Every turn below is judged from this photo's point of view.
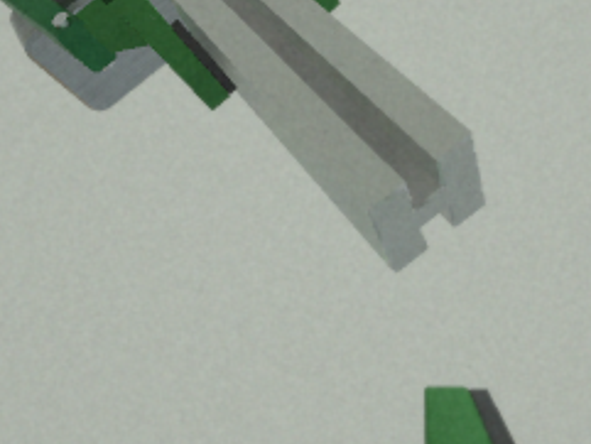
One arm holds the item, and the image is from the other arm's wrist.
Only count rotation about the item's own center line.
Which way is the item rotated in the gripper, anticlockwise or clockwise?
Clockwise
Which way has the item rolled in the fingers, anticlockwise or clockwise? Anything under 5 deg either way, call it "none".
Clockwise
